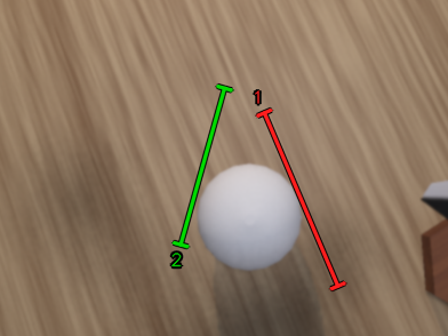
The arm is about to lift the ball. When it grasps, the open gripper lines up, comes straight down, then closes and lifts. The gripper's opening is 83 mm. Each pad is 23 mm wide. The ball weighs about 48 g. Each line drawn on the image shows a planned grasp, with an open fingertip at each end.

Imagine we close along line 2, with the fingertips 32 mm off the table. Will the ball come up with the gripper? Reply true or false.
false
